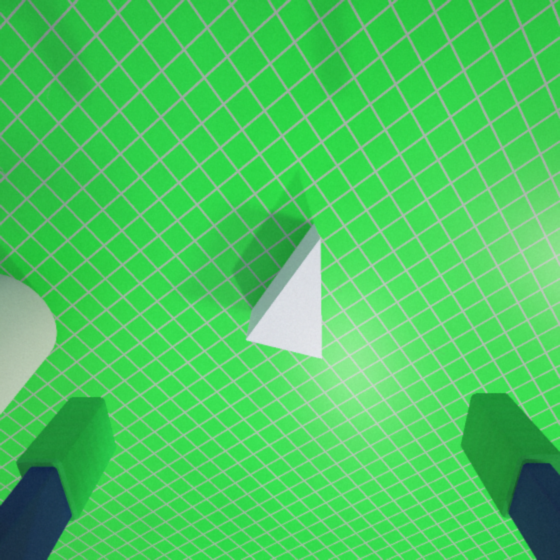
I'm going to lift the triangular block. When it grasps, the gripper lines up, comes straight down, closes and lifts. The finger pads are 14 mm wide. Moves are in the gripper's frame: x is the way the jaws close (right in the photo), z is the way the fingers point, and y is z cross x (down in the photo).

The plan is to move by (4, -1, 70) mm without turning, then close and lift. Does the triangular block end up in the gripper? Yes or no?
No

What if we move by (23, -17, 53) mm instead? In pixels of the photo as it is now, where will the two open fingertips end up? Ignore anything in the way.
(229, 282) and (464, 279)

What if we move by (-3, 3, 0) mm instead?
(100, 432) and (448, 429)
